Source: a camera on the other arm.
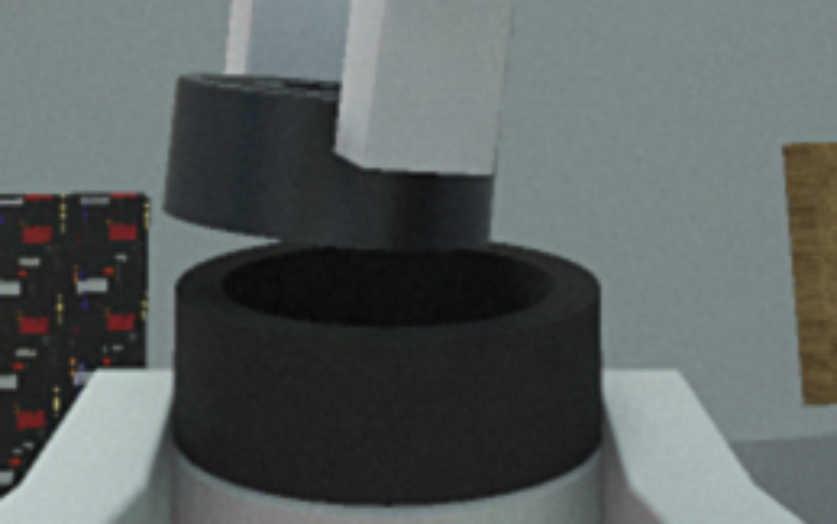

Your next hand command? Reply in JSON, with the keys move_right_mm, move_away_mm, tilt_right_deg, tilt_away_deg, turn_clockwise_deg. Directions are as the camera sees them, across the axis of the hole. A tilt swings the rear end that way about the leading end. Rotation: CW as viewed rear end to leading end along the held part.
{"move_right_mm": 5.3, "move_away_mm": 2.2, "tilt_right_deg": -5, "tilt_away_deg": -5, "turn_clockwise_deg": 0}
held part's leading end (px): [326, 221]
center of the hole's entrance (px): [387, 281]
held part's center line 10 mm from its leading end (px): [337, 103]
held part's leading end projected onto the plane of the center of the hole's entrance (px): [326, 288]
